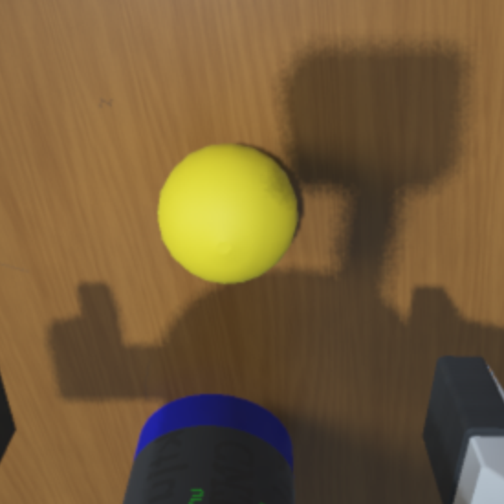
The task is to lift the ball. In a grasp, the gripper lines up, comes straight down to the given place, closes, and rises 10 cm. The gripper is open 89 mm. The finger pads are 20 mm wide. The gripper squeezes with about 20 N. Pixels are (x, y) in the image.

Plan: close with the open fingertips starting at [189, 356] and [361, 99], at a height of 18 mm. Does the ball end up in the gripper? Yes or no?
Yes
